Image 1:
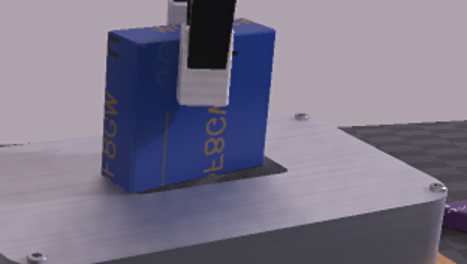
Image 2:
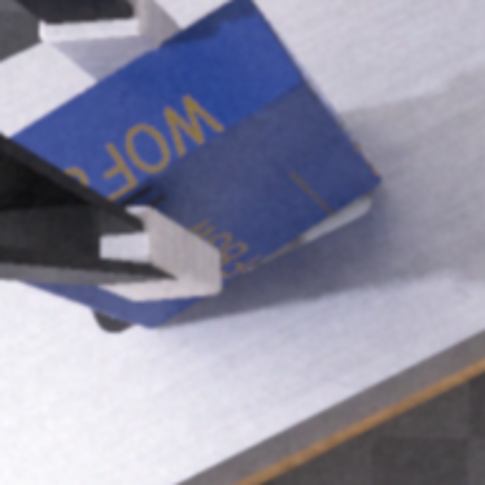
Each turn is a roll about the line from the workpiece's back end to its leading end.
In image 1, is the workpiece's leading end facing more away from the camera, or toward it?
away
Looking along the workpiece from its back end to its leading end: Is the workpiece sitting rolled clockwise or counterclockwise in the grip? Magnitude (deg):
29 degrees counterclockwise
